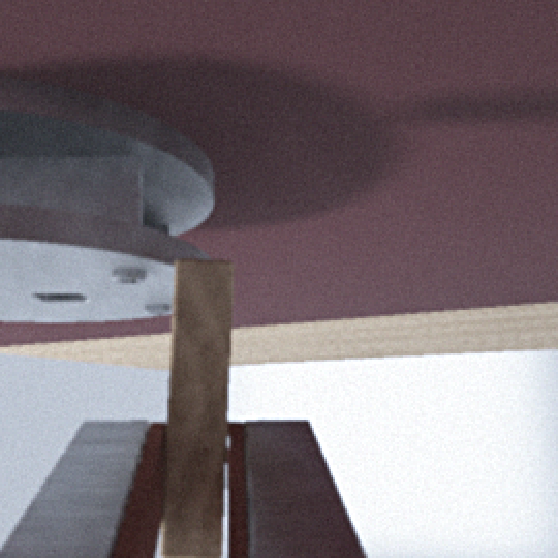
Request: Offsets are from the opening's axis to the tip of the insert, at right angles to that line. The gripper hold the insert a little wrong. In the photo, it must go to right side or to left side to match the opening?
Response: Left side
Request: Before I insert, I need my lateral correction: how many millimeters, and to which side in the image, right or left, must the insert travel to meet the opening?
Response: 23 mm, left
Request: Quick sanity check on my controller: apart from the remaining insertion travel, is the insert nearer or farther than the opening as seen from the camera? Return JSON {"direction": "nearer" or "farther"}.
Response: {"direction": "nearer"}
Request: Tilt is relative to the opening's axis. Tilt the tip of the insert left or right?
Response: Left
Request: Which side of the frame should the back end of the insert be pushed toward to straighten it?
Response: Right
